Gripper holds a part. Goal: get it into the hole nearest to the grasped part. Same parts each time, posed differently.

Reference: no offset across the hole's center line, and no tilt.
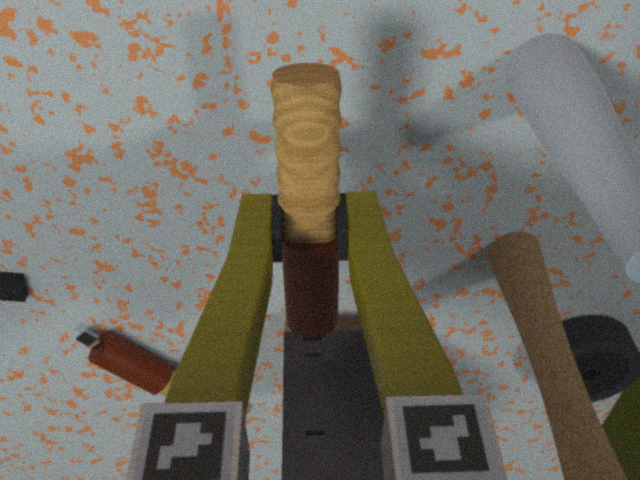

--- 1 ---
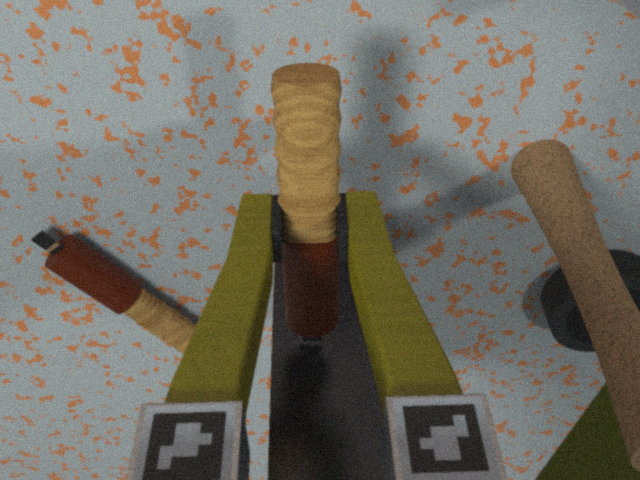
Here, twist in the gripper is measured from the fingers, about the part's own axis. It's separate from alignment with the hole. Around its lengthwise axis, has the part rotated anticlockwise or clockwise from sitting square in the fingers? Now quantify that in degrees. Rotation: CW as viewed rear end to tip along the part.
0°
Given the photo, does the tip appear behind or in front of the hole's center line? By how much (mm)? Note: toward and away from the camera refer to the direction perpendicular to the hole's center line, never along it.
1.2 mm behind

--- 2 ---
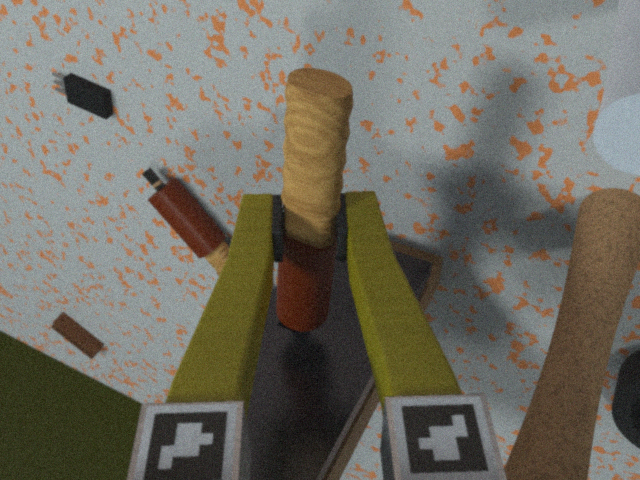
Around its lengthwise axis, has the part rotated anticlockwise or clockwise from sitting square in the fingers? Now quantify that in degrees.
27° clockwise
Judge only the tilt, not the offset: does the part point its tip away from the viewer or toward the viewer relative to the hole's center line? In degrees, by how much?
5° away
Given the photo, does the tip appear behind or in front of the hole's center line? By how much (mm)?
2.4 mm in front

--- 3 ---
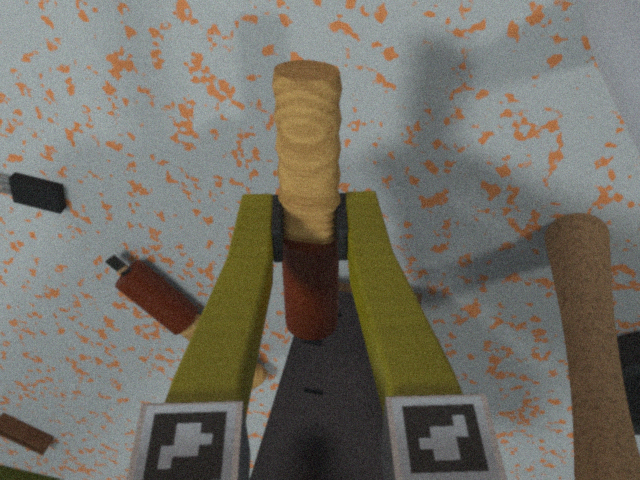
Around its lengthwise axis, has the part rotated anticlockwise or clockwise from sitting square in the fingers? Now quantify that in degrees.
13° clockwise
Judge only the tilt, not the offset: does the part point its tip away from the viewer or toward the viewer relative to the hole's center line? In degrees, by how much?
0°
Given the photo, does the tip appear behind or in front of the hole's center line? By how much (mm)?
0.0 mm

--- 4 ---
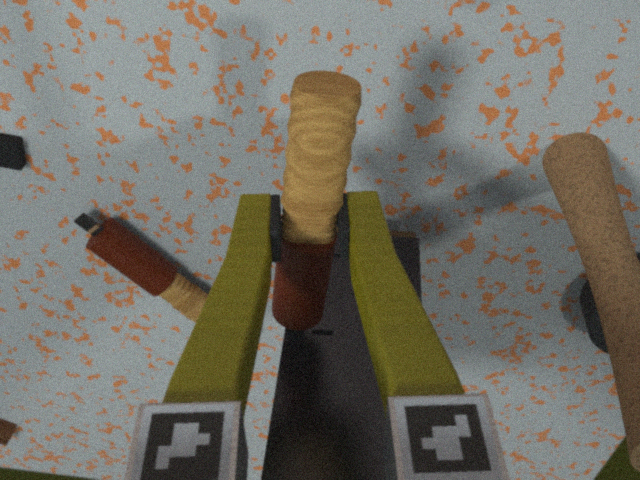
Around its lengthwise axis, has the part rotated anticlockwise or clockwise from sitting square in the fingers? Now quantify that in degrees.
0°
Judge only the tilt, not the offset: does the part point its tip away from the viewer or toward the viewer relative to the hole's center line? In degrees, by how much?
5° away
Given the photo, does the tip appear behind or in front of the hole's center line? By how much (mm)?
1.0 mm behind

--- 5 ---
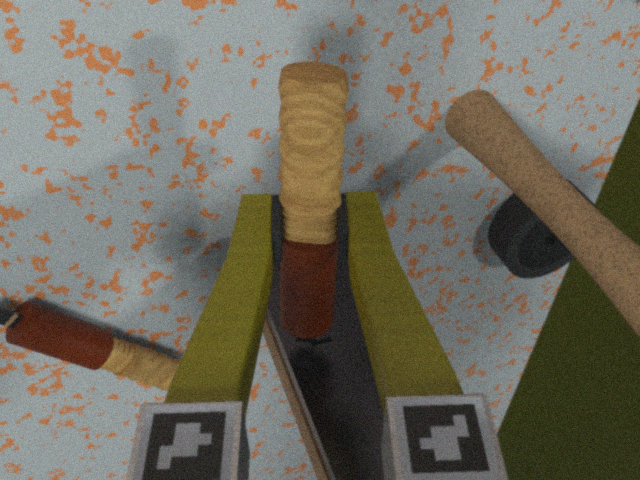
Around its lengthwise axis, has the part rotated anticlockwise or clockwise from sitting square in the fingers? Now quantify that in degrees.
9° clockwise
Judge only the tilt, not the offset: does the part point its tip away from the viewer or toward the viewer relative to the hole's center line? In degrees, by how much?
1° toward
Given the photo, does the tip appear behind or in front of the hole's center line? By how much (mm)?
1.3 mm in front

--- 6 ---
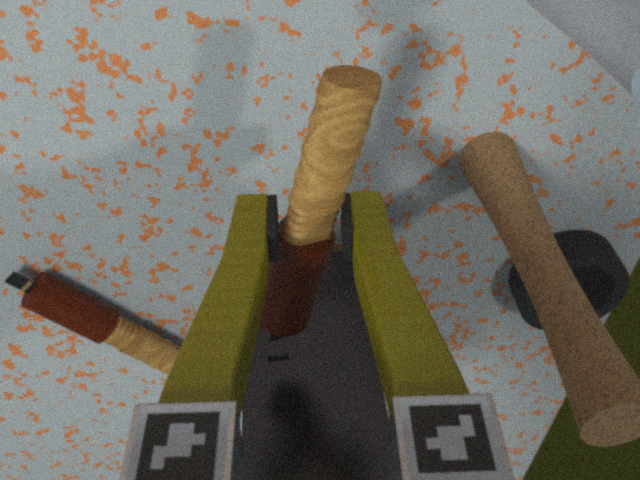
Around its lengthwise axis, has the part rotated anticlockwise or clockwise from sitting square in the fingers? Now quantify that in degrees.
30° anticlockwise
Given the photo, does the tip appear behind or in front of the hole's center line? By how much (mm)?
1.6 mm in front

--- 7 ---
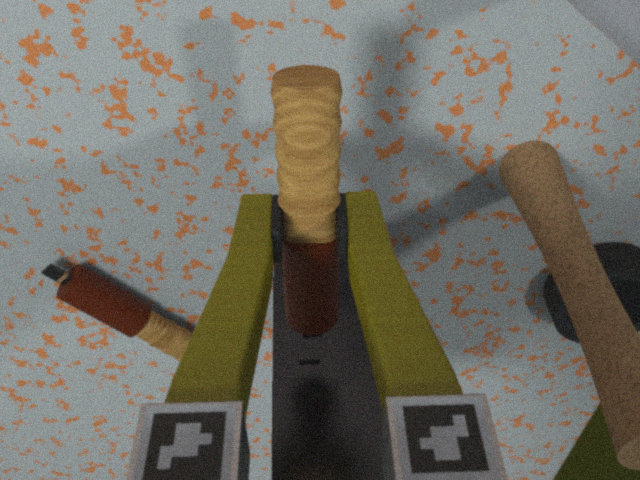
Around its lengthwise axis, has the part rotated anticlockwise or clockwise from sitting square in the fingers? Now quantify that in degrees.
0°
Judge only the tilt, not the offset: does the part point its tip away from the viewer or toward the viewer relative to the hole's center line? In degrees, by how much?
1° away
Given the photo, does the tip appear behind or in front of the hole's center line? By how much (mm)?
1.4 mm behind
